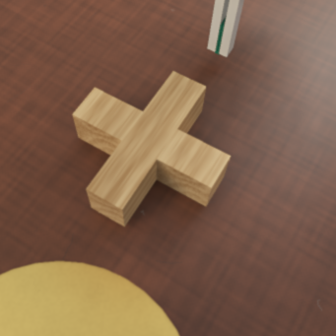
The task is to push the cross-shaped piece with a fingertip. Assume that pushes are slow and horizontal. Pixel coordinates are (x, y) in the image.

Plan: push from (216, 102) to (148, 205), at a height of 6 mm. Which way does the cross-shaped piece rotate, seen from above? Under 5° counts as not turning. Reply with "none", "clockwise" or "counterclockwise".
clockwise
